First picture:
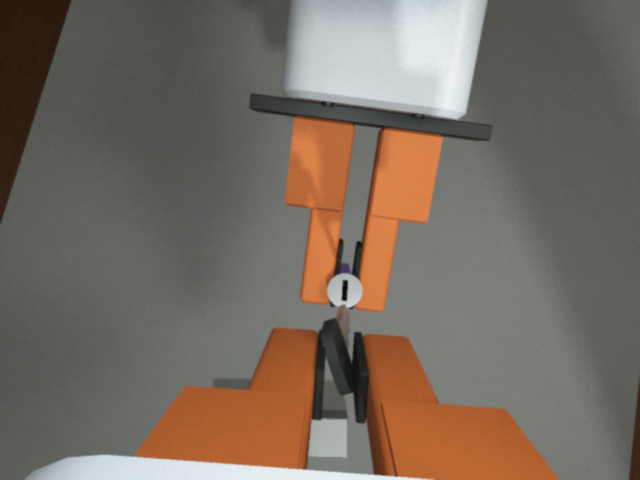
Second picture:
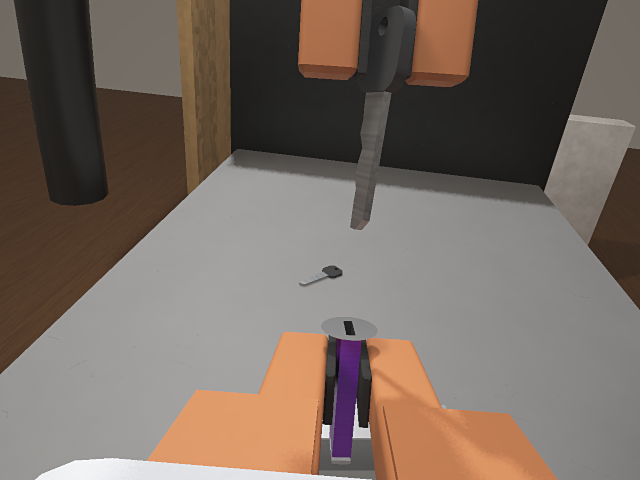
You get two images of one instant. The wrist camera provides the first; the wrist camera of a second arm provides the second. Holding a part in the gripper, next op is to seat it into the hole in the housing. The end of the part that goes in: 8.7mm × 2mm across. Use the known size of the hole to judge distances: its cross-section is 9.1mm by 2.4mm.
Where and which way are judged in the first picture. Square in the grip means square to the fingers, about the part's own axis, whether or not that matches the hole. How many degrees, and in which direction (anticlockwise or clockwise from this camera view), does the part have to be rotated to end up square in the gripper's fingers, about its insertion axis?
22°, clockwise
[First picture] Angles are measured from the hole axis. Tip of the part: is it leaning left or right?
Right.
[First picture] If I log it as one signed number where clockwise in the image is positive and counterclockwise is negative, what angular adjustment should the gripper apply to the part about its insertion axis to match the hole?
21°
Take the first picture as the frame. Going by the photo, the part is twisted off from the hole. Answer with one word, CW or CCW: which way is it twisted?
CCW
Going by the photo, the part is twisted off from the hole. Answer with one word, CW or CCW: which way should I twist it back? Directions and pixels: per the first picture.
CW
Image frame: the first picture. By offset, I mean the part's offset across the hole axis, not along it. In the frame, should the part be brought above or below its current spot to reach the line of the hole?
Above
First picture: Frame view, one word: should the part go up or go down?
up
